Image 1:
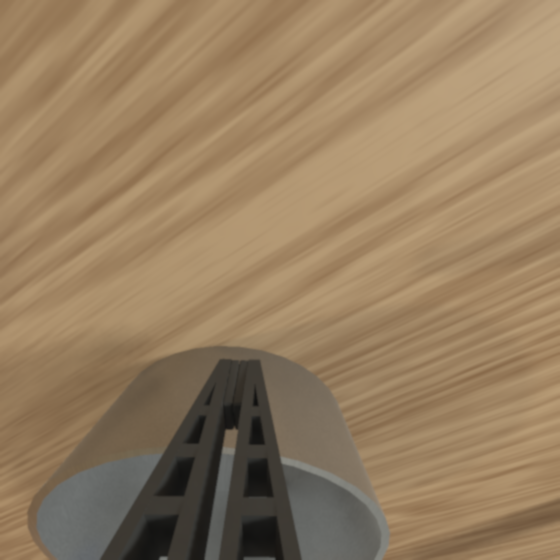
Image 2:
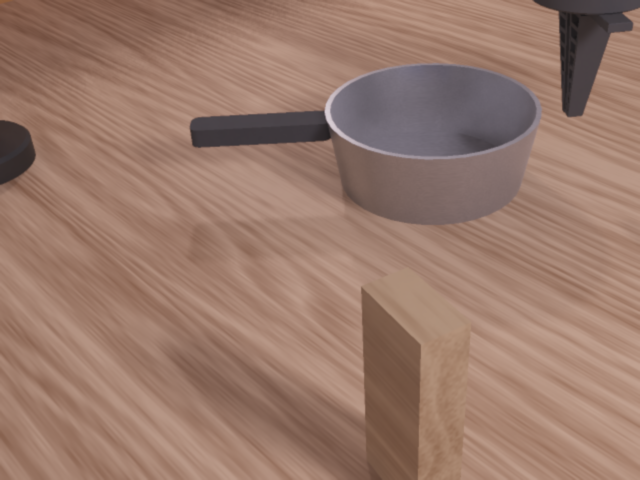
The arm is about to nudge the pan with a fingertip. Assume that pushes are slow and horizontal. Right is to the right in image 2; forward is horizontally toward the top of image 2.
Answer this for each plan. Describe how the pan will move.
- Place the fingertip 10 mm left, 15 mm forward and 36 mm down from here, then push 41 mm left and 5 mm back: It slides along with almost no turn.
